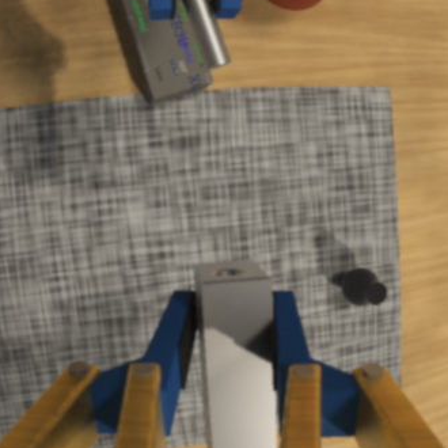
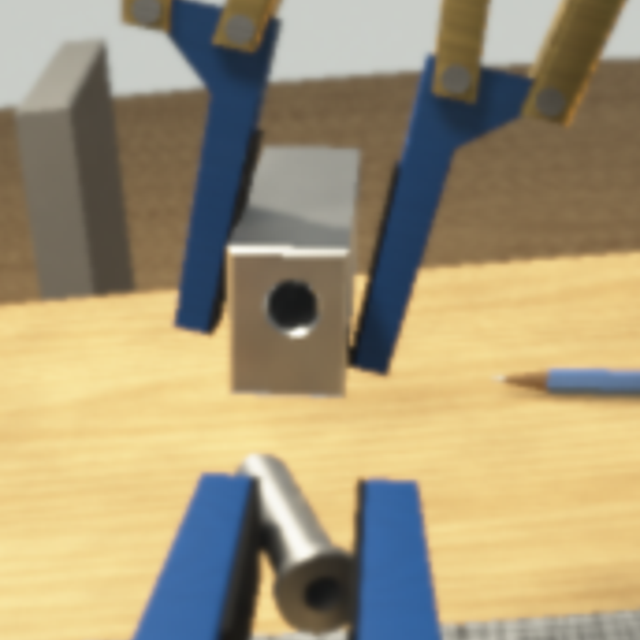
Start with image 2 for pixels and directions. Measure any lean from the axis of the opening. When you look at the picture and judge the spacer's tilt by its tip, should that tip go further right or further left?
The tip should go further right.
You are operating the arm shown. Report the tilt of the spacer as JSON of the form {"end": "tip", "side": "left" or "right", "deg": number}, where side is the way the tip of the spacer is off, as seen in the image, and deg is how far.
{"end": "tip", "side": "left", "deg": 17}
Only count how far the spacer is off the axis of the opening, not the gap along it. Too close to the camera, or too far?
Too far.
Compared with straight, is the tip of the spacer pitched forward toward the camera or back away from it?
The tip is pitched back away from the camera.
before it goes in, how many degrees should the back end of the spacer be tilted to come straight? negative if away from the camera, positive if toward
-5°
